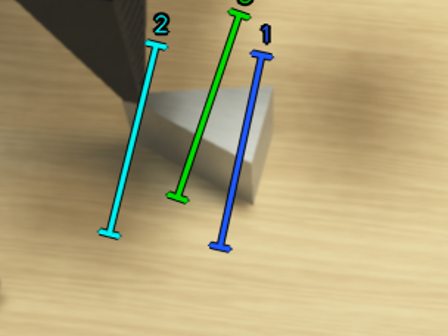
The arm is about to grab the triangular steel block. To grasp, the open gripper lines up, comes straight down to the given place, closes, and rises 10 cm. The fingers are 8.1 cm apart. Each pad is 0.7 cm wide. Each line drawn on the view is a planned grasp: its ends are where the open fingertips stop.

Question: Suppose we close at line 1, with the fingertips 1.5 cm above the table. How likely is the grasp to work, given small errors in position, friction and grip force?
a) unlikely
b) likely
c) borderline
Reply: b
